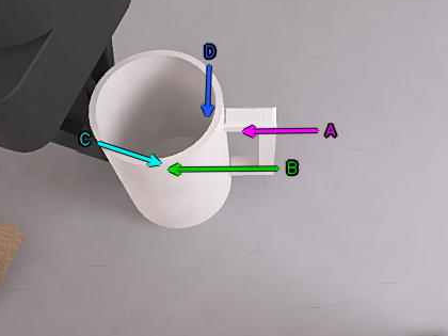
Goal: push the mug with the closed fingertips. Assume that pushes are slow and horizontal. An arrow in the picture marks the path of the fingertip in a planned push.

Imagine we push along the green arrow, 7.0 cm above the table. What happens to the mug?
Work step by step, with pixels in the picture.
The push goes from (277, 168) to (170, 169).
In the picture, it goes mostly left.
The center of mass is at (181, 151). Projected to the push's height, it's at (175, 129).
The push's line passes below the center of mass.
Pushing left, below the center of mass, turns it clockwise.
Answer: It slides, and turns clockwise by about 30° (seen from above).
